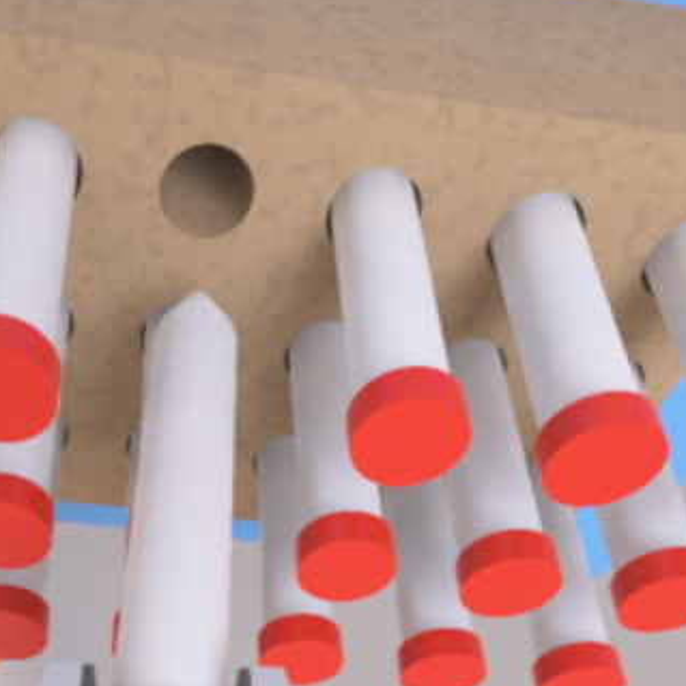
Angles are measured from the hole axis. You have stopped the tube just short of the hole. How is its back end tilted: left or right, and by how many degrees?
Left, 2.1°

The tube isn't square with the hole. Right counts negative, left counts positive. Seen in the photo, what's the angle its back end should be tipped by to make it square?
-2.1°

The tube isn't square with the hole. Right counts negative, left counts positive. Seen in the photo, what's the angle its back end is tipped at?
2.1°

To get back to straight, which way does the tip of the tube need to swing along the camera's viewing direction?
Toward the camera

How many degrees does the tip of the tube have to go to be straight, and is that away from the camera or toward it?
4.8°, toward the camera

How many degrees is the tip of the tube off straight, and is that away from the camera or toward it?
4.8°, away from the camera

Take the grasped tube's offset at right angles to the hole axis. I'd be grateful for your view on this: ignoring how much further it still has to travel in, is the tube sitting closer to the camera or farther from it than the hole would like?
farther

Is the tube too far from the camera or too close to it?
Too far from the camera, by 12.2 mm.

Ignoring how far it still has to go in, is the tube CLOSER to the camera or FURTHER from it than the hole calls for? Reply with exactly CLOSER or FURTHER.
FURTHER

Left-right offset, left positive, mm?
1.4 mm
